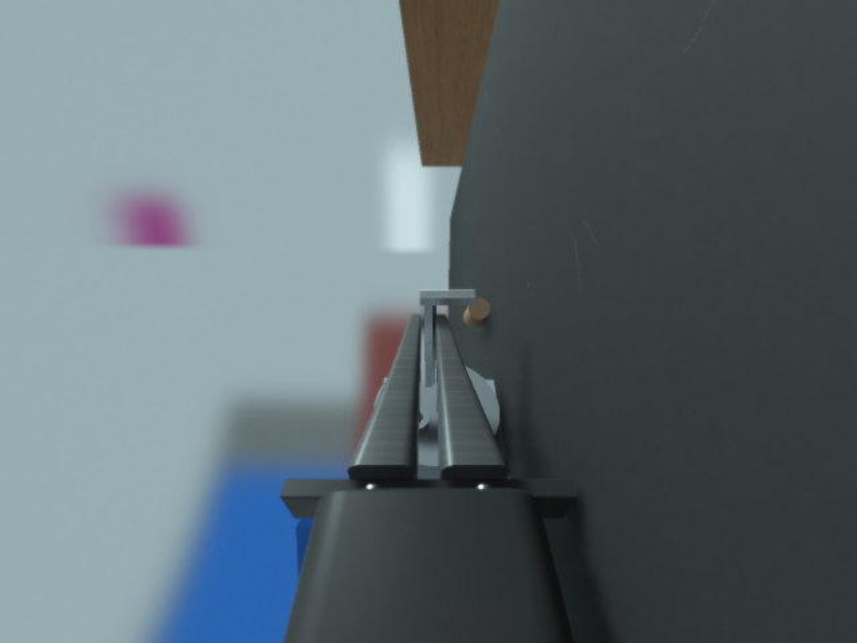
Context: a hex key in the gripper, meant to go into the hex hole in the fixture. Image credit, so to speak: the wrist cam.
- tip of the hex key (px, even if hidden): (428, 383)
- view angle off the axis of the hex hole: 34°
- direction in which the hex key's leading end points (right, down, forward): [0.00, 0.78, 0.63]
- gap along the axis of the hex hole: 3.3 mm
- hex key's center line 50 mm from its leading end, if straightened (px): (428, 325)
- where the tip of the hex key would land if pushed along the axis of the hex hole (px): (428, 386)
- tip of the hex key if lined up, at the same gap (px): (415, 414)

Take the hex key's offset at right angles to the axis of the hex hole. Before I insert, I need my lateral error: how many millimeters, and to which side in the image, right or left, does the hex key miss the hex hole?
8.5 mm, right

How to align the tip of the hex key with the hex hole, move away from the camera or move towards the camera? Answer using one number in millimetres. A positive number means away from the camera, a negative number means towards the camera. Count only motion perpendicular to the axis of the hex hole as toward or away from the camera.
-24.3

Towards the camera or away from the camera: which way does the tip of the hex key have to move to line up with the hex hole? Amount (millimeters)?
towards, 24.3 mm
